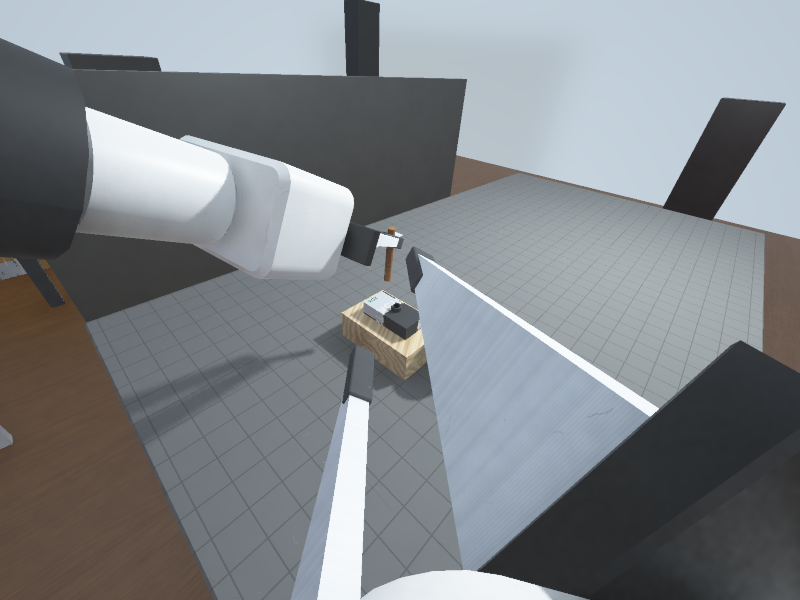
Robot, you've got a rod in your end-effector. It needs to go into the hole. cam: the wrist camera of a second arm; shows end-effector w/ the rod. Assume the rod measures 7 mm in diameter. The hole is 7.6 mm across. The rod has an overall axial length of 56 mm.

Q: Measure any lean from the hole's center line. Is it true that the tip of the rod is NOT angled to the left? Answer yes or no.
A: no
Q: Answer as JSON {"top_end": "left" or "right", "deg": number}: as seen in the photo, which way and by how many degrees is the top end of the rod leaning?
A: {"top_end": "right", "deg": 2}
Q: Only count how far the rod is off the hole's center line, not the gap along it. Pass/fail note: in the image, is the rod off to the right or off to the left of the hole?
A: Off to the left
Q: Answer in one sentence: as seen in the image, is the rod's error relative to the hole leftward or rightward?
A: Its error is leftward.
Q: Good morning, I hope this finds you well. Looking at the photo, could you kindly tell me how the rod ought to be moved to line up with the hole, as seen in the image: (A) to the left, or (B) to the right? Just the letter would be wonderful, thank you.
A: B
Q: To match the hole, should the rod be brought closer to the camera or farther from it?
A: Closer
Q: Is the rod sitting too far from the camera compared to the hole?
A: Yes
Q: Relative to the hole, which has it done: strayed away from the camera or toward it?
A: away
